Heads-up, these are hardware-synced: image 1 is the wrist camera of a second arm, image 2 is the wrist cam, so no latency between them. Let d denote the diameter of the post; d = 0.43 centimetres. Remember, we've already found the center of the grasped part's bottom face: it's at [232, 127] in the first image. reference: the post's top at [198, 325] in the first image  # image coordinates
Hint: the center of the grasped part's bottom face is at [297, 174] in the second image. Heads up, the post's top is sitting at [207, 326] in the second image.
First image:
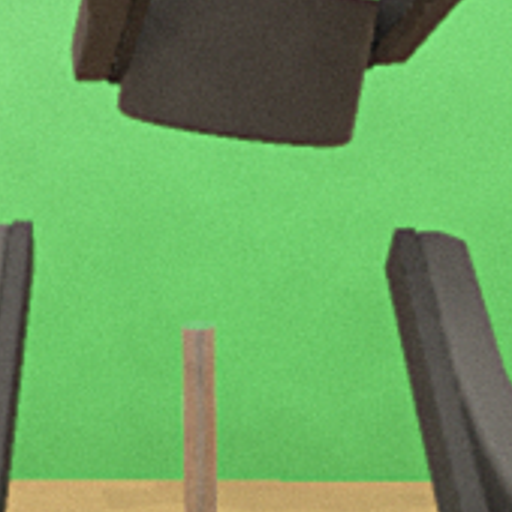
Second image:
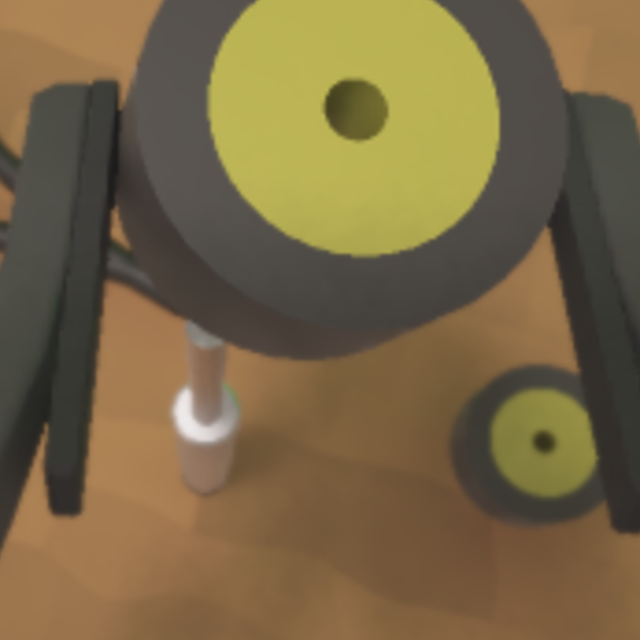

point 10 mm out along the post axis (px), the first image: [197, 248]
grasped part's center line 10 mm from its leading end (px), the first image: [244, 50]
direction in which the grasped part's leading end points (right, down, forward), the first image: [-0.13, 0.96, 0.25]
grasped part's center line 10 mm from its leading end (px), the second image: [327, 141]
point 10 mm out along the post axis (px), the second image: [208, 305]
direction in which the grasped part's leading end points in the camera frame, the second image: [-0.14, 0.26, 0.96]
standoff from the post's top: 24.1 mm
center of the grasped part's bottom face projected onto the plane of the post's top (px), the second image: [281, 247]
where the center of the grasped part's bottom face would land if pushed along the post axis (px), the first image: [233, 305]
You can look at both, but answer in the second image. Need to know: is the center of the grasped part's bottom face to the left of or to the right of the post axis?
right
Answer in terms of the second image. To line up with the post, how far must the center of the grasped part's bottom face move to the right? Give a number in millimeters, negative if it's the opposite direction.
-7.3
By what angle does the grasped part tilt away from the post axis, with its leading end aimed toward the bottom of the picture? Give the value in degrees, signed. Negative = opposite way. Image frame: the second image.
-3
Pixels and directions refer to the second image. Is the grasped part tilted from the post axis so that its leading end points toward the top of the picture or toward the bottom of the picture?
up
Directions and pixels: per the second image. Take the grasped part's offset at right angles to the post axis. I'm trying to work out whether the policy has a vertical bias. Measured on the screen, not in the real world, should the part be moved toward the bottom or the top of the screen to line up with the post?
Bottom
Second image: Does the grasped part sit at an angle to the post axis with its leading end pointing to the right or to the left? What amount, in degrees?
9° left
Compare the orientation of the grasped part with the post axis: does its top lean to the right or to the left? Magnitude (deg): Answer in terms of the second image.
9° right
